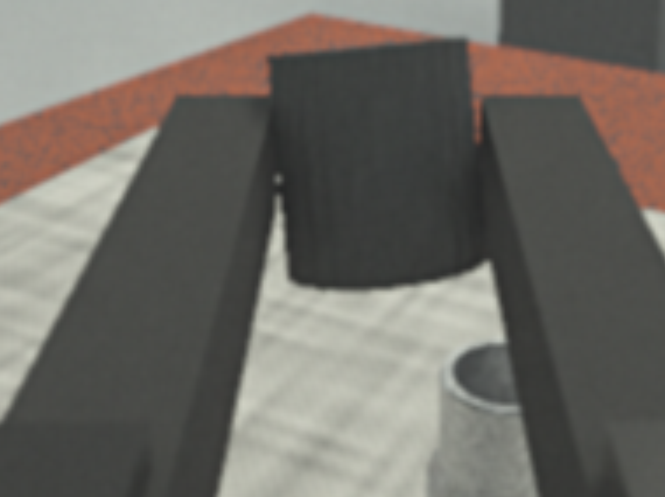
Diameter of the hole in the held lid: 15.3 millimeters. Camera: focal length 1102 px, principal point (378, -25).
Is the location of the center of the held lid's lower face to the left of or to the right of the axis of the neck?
Left

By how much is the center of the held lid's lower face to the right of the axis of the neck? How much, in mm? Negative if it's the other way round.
-12.6

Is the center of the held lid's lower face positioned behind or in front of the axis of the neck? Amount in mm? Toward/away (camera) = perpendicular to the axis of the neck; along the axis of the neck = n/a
In front, 3.4 mm

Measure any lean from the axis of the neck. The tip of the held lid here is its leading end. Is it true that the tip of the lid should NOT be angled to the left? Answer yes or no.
no

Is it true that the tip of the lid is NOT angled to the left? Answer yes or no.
yes

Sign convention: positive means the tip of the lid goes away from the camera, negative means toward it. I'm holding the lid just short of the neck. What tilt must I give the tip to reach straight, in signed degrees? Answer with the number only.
15.4

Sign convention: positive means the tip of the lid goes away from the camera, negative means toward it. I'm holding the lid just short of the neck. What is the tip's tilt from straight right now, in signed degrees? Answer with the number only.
-15.4
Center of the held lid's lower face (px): (388, 266)
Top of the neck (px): (506, 373)
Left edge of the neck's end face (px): (439, 370)
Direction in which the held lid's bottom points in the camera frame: [0.10, 0.99, -0.05]
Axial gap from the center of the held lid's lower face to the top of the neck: 14.0 mm
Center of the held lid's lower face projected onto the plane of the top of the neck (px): (388, 386)
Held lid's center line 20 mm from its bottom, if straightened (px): (388, 81)
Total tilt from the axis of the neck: 16.8 degrees
